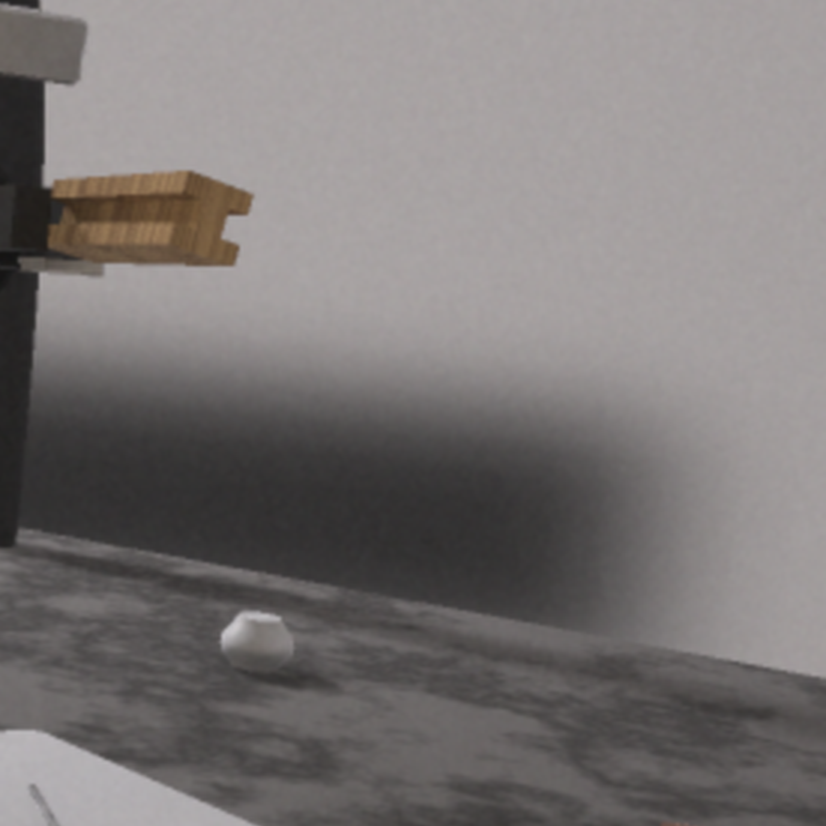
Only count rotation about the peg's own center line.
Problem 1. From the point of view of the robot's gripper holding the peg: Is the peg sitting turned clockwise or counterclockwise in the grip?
Counterclockwise

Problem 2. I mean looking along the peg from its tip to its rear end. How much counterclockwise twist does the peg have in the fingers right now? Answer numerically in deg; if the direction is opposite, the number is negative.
-12
